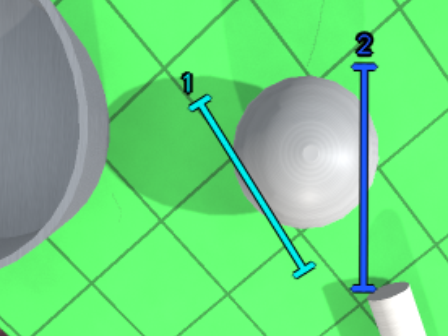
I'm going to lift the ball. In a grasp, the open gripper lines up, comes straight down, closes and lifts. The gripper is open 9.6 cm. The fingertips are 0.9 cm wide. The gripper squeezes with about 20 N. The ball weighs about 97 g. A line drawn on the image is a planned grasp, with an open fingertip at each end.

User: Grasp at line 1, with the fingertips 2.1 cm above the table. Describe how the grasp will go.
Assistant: It slips out as the fingers close.
